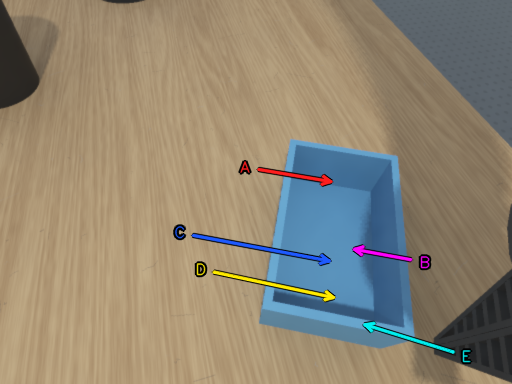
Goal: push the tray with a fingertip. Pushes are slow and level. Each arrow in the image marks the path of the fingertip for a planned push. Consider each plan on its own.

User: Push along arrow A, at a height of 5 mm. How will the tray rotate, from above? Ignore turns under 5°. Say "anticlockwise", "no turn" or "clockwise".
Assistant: clockwise

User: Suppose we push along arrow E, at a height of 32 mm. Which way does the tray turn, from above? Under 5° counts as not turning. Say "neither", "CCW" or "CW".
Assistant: CW

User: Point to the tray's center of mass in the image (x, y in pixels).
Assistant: (329, 238)
